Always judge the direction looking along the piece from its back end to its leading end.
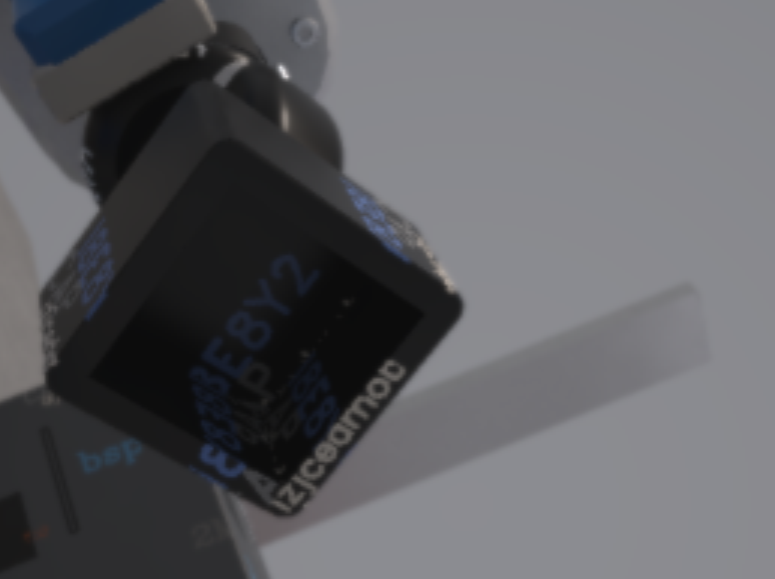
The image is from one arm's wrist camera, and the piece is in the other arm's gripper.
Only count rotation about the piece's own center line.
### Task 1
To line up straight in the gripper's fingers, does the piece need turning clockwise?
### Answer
no

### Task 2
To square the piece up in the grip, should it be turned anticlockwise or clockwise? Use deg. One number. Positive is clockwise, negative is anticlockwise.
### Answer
-23

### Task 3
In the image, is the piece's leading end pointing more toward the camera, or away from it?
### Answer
toward
